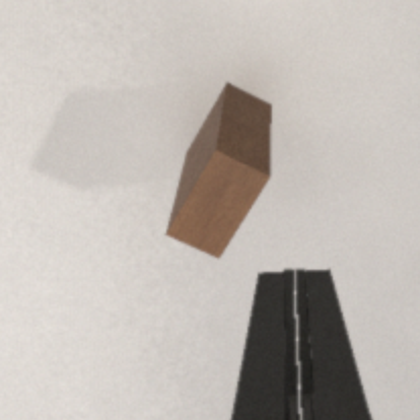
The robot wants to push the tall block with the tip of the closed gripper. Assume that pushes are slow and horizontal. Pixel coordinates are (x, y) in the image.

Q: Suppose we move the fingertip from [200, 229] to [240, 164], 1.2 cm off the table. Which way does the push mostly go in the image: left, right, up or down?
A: up

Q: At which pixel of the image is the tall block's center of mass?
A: [223, 163]

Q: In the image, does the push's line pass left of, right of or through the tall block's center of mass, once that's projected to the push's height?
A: Right of it

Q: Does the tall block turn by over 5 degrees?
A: Yes.
